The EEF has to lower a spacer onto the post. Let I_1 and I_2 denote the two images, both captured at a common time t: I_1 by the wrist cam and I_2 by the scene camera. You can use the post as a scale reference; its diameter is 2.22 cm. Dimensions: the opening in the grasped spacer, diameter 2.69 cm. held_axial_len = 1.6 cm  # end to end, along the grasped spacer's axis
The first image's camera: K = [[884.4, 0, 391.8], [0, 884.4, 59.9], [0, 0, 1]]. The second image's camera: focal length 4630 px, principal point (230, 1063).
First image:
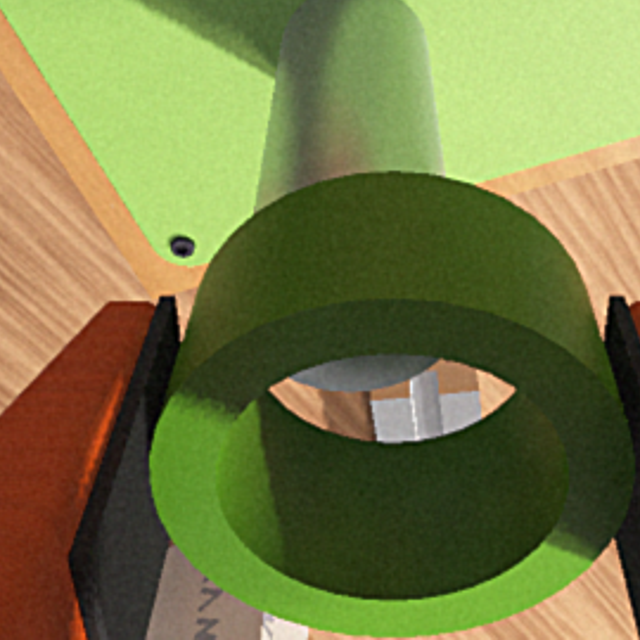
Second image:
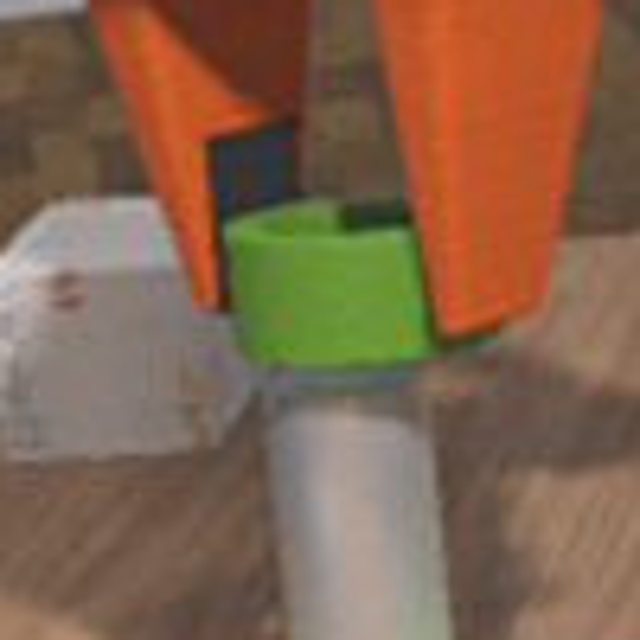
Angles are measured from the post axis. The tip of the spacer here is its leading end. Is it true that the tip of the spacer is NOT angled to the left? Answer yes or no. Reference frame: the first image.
yes
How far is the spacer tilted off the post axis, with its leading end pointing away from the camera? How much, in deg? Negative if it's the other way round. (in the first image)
3.9
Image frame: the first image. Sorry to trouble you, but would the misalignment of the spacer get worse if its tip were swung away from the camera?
Yes
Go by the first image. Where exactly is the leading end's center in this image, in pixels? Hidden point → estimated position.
(392, 337)
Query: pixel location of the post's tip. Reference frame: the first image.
(351, 314)
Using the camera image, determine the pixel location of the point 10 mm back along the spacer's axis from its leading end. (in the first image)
(392, 424)
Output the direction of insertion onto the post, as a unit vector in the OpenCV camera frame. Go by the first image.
[-0.03, -0.49, 0.87]
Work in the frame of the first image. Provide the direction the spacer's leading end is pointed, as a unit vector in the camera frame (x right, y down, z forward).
[0.00, -0.43, 0.90]
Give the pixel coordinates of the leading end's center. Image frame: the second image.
(370, 338)
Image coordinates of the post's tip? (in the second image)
(342, 377)
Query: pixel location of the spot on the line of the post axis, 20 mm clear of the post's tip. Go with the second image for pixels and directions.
(327, 230)
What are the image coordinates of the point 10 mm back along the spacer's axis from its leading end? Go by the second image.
(365, 263)
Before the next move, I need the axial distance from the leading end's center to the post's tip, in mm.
5
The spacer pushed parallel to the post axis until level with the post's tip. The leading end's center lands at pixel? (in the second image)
(374, 375)
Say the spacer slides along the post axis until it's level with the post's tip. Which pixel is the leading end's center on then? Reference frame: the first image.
(390, 297)
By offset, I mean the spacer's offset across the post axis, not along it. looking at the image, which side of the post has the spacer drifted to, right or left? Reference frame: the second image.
right
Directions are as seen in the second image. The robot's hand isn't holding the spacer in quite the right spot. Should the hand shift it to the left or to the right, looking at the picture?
It should shift it to the left.
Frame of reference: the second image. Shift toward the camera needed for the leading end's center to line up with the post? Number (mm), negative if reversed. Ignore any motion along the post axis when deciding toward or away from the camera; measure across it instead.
-1
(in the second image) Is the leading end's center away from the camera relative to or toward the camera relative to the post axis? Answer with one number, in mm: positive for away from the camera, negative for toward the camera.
-1
